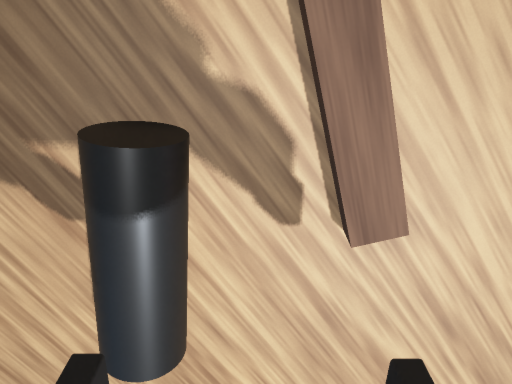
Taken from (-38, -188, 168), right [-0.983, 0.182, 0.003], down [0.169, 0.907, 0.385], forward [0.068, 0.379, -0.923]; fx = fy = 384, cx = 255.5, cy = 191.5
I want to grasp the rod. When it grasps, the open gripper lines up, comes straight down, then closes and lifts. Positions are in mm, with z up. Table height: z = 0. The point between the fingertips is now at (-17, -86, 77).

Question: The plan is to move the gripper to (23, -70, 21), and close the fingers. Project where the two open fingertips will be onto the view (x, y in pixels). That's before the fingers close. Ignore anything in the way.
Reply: (81, 317) and (267, 320)

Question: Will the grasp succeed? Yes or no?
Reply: Yes
